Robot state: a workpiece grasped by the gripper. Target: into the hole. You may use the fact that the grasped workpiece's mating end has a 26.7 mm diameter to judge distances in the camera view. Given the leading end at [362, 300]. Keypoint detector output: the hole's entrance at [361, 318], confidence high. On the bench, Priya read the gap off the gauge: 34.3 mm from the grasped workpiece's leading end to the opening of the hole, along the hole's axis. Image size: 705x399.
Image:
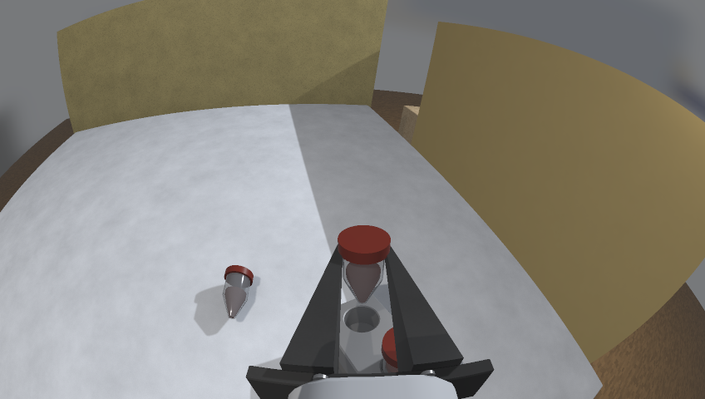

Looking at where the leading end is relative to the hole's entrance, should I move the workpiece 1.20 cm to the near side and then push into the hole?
Not yet. That move goes the wrong way. Shift the workpiece 1.20 cm to the far side. Then slide it straight in.
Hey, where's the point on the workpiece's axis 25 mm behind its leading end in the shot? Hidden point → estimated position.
[363, 274]
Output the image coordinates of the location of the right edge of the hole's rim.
[379, 318]
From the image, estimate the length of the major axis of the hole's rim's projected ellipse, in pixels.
35 px
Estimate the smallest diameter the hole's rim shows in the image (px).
26 px
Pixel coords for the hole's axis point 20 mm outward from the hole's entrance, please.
[362, 302]
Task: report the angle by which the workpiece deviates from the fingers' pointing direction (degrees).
90°
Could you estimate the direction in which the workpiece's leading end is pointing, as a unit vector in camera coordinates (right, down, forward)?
[0.00, 0.92, 0.40]
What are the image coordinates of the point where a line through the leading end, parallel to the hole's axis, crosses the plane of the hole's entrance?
[361, 329]
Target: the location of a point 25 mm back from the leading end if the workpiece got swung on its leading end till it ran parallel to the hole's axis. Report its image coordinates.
[363, 274]
